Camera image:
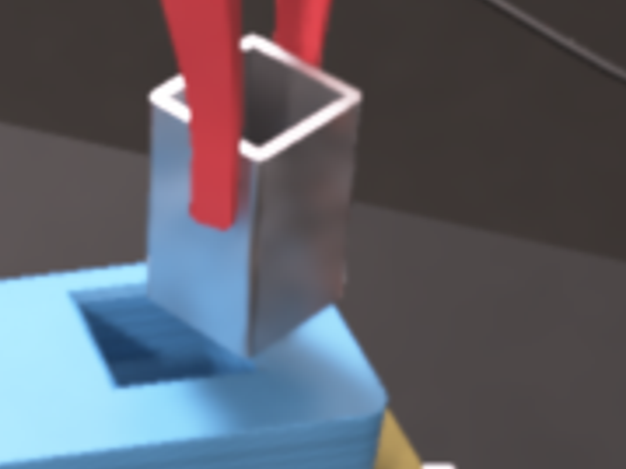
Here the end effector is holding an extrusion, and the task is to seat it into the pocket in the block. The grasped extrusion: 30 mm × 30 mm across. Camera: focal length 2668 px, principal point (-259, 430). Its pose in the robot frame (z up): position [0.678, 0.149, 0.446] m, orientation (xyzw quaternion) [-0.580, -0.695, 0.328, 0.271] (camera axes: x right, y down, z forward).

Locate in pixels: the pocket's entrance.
(166, 329)
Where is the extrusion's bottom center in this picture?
(244, 294)
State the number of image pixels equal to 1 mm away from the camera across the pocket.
2.8
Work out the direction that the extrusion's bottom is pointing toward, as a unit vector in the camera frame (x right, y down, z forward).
[0.08, 0.73, 0.68]
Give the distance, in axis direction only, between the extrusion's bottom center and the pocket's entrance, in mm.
12.1
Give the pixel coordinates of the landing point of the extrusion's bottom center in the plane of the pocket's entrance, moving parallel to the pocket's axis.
(237, 340)
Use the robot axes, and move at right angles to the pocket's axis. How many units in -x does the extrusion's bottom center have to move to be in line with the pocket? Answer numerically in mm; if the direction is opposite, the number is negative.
+1.1
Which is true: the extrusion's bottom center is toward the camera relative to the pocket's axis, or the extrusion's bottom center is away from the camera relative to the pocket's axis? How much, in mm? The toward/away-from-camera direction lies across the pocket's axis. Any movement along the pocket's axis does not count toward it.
0.6 mm toward
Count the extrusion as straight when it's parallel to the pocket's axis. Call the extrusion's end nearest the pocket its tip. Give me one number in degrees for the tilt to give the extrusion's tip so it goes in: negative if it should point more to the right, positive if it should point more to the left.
+4°
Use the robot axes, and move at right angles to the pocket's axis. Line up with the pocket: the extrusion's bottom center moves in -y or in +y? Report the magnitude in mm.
15.0 mm -y
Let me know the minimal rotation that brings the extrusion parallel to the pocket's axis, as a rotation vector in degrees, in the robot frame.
[-4, -4, 0]
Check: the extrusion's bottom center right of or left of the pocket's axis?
right
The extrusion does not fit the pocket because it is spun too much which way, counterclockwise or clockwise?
counterclockwise
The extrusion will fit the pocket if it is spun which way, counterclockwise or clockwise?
clockwise
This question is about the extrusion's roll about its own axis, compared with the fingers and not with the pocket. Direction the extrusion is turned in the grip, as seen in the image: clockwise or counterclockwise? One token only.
clockwise
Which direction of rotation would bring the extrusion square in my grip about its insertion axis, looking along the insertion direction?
Counterclockwise
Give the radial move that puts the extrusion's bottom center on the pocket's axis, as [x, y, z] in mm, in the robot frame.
[-1.1, -15.0, 0.0]
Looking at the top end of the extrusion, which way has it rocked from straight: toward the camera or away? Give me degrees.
Toward the camera, 4°
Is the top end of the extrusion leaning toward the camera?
Yes
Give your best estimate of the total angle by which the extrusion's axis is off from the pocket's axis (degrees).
5
